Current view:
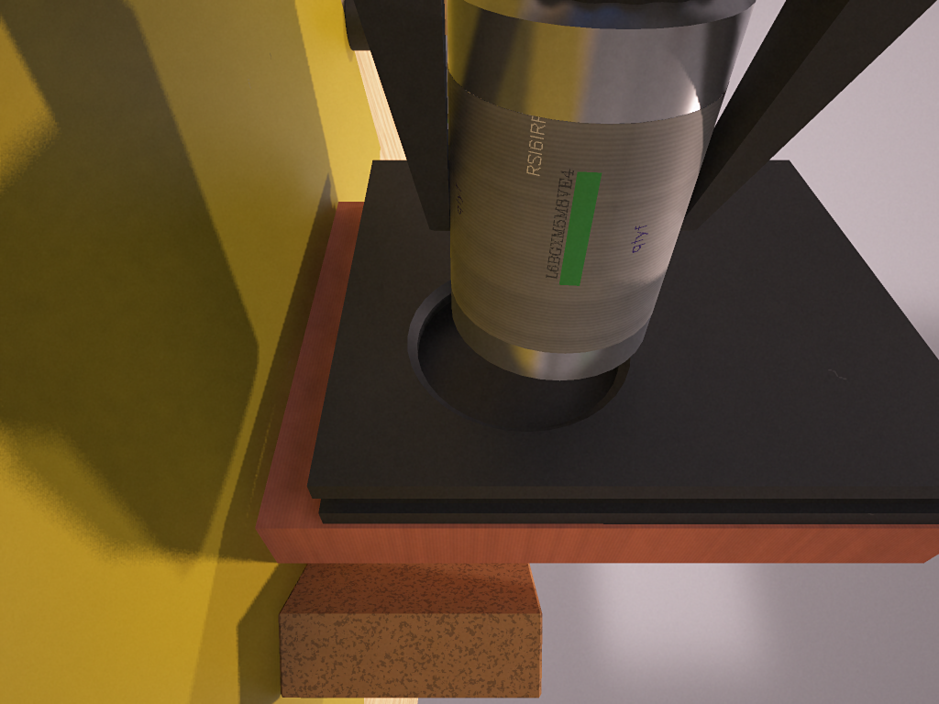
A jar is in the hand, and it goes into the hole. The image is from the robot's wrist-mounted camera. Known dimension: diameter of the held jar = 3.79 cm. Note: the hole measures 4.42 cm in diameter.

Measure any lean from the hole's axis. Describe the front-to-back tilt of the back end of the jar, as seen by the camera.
Leaning away from the camera

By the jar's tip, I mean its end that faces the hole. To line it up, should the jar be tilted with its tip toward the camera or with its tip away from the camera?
Tilt it 2° with its tip away from the camera.

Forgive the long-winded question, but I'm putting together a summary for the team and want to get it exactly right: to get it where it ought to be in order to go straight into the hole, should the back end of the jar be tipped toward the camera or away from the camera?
Toward

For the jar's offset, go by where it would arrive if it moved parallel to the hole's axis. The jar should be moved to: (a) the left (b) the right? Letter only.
a

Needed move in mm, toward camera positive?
-2.8 mm
